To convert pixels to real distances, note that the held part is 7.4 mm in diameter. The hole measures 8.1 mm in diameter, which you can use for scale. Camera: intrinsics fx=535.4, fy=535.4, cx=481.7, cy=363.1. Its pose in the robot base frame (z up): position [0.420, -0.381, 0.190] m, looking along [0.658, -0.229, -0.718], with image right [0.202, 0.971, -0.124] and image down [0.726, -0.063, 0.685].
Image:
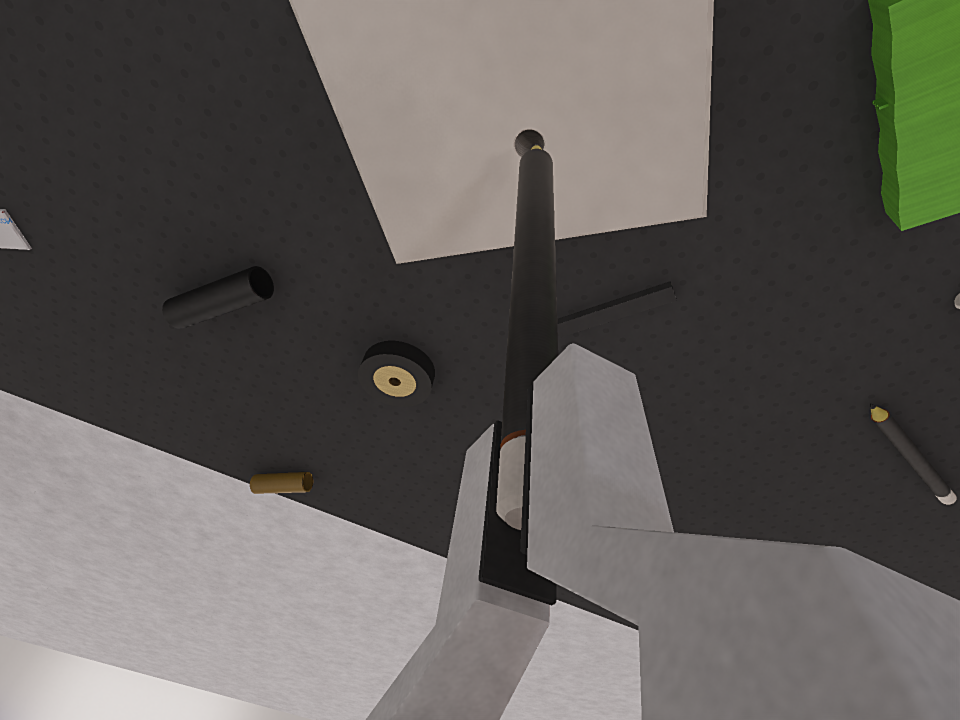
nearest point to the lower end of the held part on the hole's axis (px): (524, 177)
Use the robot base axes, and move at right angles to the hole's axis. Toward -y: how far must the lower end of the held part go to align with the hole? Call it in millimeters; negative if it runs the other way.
4
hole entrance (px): (529, 145)
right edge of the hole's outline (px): (544, 147)
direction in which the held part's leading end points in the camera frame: [0.08, -0.71, 0.70]
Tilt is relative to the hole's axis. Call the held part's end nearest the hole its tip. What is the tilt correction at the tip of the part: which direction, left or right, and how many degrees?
Right, 3°
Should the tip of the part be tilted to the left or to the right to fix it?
The tip should be tilted to the right.
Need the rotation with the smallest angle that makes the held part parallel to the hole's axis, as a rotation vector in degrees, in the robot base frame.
[2, -3, 0]
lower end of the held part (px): (536, 145)
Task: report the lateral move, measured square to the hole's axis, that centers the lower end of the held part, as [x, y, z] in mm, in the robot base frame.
[7.2, -4.0, 0.0]
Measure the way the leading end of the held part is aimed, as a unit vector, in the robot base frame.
[-0.05, -0.04, -1.00]
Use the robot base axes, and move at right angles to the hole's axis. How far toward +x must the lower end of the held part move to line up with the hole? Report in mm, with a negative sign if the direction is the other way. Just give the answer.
7
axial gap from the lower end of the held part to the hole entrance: 20 mm
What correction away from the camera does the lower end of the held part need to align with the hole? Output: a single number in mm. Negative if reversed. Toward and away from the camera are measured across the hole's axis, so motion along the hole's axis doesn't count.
8
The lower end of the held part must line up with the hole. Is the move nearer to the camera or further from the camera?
further
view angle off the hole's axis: 21°
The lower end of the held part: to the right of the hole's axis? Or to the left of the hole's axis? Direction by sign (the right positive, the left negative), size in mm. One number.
2
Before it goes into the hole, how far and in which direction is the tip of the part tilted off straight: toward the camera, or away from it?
2° toward the camera
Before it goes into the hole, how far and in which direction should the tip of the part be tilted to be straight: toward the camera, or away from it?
2° away from the camera
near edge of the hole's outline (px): (531, 130)
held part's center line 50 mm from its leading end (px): (533, 272)
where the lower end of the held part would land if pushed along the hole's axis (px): (540, 115)
